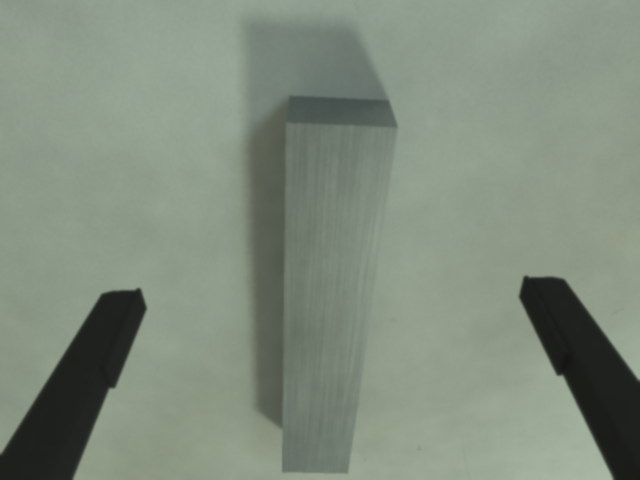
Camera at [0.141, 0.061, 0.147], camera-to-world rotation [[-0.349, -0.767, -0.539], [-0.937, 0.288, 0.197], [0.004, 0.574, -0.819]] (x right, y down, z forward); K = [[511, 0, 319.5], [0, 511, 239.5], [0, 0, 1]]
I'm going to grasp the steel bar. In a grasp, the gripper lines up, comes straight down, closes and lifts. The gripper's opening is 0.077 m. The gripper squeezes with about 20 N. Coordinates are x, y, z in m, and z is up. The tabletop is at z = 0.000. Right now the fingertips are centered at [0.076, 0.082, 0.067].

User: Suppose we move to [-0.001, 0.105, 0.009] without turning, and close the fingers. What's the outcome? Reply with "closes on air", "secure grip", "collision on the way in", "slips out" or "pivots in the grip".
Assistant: secure grip

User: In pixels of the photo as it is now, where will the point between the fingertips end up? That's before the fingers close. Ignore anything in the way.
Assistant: [338, 351]

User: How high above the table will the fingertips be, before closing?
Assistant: 0.009 m
